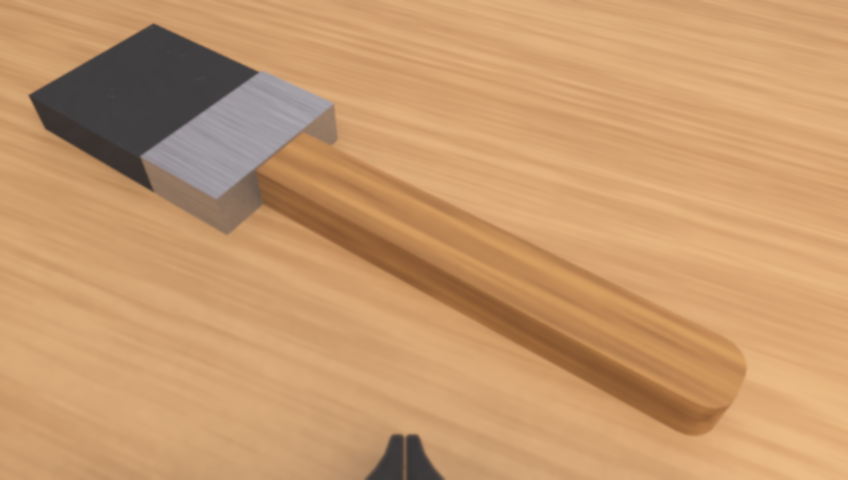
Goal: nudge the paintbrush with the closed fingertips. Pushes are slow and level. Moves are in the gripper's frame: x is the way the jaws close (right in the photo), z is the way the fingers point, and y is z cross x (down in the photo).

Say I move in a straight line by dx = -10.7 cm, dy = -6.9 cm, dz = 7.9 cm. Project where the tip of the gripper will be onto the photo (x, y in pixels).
(24, 101)

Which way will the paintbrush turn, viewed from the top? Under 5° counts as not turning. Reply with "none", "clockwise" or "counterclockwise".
none

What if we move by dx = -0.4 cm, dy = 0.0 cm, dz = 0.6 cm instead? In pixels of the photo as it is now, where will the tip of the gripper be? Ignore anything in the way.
(383, 449)
